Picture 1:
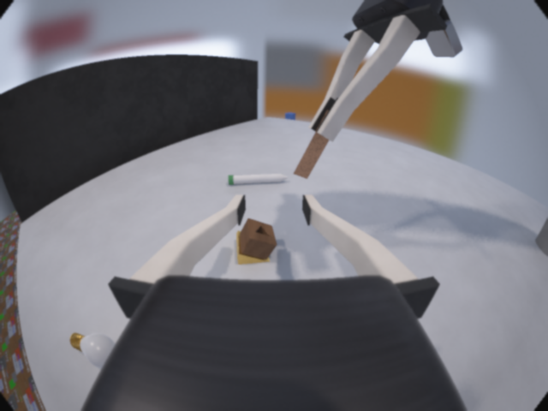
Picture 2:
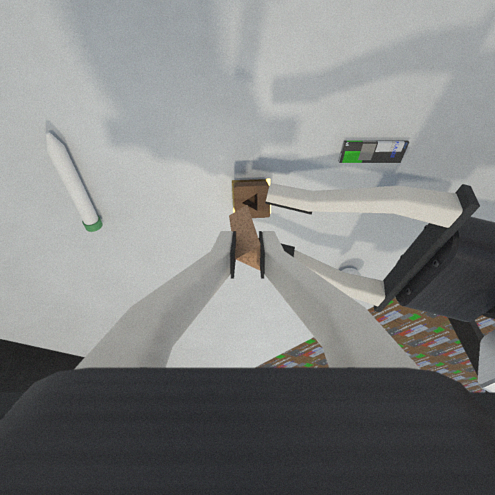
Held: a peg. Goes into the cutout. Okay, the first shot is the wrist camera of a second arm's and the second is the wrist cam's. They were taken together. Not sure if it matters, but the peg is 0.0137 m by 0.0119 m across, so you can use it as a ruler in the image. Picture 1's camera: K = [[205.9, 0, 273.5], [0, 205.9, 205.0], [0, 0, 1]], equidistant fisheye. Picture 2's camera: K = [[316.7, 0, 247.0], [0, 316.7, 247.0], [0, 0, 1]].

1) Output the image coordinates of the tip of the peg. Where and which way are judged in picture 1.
(299, 174)
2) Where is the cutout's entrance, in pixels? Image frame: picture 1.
(262, 231)
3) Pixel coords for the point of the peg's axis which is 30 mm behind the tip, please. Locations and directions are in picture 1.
(315, 144)
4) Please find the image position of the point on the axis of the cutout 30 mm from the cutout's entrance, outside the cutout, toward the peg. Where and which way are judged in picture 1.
(277, 205)
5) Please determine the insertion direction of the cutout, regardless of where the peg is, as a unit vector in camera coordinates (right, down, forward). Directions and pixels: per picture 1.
[-0.47, 0.78, 0.42]
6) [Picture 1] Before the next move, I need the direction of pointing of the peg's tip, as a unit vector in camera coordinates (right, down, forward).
[-0.40, 0.76, 0.51]
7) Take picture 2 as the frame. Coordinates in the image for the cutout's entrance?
(252, 202)
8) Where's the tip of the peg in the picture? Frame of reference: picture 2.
(241, 215)
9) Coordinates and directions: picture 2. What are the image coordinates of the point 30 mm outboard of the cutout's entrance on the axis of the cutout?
(253, 212)
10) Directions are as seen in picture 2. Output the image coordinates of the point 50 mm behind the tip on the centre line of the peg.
(249, 250)
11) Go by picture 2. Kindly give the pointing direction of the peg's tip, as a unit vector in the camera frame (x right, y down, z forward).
[-0.10, -0.44, 0.89]
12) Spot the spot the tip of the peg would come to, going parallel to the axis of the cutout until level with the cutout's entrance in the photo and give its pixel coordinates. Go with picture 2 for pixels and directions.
(240, 195)
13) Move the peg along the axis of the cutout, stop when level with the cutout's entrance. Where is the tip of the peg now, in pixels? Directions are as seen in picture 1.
(266, 226)
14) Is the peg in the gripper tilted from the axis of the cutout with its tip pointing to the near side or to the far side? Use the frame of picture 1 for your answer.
Far side
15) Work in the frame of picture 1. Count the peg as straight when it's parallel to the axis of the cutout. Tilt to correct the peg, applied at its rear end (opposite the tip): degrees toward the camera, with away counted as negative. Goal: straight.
-6°
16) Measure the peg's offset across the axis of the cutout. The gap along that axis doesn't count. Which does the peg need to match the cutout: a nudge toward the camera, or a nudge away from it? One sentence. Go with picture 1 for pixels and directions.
It needs a nudge toward the camera.
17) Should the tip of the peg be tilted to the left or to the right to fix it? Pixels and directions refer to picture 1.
The tip should be tilted to the left.
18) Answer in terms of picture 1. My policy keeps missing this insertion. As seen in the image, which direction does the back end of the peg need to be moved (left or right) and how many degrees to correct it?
Right, 2 degrees
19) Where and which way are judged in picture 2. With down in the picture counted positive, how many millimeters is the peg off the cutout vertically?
-6.2 mm
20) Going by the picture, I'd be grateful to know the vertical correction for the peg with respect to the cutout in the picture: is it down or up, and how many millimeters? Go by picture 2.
Down, 6.2 mm
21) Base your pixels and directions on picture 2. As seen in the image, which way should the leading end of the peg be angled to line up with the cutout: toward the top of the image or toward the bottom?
bottom
